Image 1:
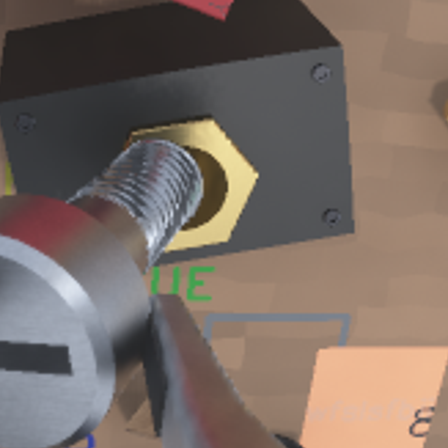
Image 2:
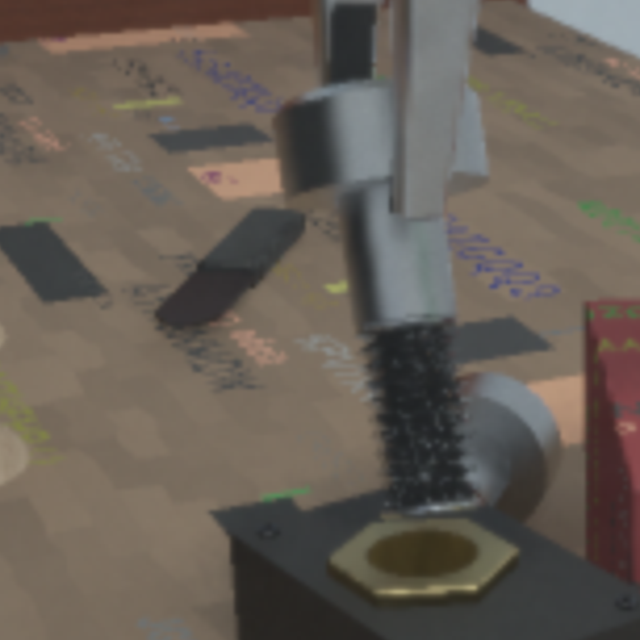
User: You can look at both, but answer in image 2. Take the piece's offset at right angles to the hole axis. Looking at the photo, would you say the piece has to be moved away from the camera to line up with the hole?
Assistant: No

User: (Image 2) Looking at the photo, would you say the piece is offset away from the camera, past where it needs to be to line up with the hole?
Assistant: Yes

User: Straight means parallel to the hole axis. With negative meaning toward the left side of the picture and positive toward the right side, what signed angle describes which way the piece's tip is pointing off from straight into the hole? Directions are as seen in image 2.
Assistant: +6°

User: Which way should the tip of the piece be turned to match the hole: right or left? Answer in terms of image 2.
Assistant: Left

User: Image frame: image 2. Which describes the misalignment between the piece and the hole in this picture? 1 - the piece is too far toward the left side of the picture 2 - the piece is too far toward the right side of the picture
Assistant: 2

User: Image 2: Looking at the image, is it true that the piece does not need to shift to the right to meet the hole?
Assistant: Yes

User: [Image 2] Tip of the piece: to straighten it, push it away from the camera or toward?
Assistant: Away

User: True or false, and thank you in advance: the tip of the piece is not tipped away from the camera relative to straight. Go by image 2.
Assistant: True
